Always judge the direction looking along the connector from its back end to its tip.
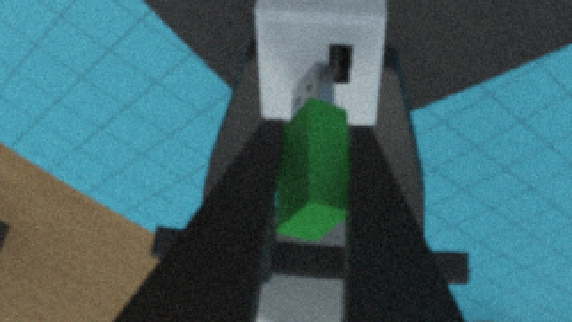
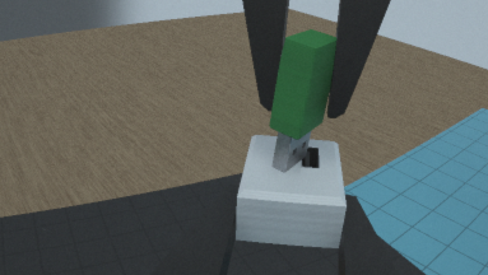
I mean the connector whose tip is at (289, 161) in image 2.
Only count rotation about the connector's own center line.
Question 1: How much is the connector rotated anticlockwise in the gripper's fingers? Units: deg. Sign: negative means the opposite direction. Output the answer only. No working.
-26
